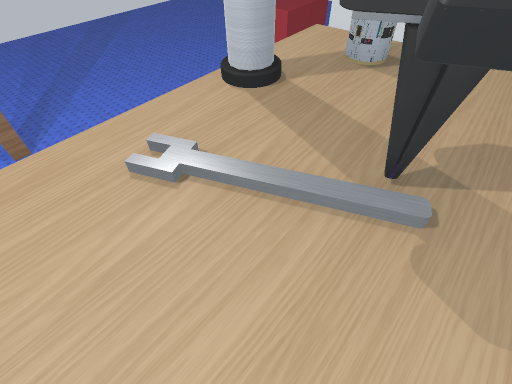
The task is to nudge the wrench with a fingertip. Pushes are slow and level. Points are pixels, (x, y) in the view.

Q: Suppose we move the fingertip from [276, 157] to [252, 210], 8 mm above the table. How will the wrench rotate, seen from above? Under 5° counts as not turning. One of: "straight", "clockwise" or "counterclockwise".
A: clockwise
